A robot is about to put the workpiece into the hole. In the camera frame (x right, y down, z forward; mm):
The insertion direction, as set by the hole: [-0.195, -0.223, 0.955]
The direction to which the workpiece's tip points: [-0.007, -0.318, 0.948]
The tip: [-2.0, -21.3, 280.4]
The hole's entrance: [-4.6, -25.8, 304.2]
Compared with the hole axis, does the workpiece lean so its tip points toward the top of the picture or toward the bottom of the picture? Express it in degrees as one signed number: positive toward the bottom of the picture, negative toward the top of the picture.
-5
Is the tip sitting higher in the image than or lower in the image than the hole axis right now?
Higher
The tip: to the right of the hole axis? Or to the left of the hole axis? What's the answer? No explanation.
Left
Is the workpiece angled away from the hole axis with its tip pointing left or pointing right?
Right
